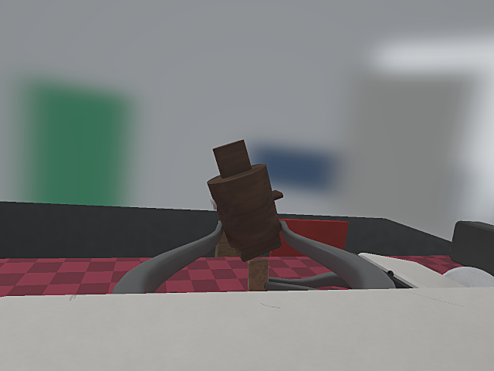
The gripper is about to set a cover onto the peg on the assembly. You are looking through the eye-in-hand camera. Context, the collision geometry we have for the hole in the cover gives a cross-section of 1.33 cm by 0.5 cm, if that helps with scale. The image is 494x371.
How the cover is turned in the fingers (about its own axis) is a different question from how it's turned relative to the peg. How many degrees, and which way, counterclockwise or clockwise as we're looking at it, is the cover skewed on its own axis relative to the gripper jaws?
18 degrees counterclockwise
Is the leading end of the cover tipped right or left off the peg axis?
Right
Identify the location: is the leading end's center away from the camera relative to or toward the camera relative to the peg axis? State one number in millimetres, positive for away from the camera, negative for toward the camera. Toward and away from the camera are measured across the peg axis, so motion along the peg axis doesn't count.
-3.7
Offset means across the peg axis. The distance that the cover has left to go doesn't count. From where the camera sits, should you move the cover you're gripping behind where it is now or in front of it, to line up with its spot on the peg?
Behind
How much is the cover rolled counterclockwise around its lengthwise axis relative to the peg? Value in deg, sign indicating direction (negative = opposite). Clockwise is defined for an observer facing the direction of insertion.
1
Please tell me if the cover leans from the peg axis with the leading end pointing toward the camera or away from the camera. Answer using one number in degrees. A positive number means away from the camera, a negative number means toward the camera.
5
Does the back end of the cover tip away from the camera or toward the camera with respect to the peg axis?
Toward
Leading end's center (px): (258, 249)
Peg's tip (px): (258, 259)
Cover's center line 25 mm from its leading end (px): (246, 208)
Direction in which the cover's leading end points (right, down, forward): [0.27, 0.93, 0.23]
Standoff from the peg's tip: 7.5 mm
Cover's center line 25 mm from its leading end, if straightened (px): (258, 205)
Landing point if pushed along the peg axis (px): (259, 262)
